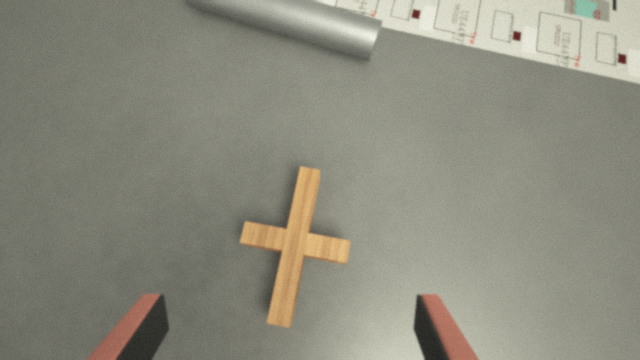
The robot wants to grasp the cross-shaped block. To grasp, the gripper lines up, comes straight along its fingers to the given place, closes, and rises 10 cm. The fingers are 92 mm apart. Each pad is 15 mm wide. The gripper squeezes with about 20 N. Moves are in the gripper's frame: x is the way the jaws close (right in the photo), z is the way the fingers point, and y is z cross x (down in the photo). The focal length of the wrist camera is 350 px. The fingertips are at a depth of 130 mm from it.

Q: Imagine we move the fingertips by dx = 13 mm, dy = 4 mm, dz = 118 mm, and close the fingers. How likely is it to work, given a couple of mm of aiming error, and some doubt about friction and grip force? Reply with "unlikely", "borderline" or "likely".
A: borderline
